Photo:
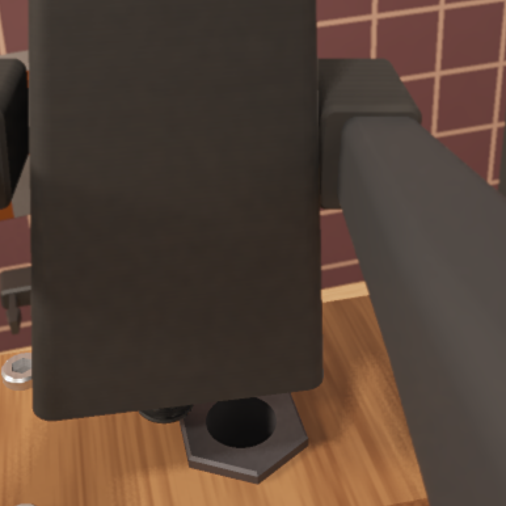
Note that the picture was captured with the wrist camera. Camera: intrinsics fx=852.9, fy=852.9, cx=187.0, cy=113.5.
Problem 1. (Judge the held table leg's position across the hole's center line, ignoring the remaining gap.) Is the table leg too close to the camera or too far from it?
Too far
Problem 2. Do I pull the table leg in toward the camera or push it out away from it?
Pull it in toward the camera, 2.3 mm.
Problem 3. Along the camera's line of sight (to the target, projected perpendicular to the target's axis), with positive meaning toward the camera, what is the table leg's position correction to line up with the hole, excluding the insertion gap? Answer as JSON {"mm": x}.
{"mm": 2.3}
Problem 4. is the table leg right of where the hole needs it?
no
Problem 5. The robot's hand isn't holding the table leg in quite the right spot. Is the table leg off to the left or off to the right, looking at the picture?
It's off to the left.
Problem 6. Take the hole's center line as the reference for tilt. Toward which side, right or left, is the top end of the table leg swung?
right
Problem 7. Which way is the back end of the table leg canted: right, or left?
It's canted right.
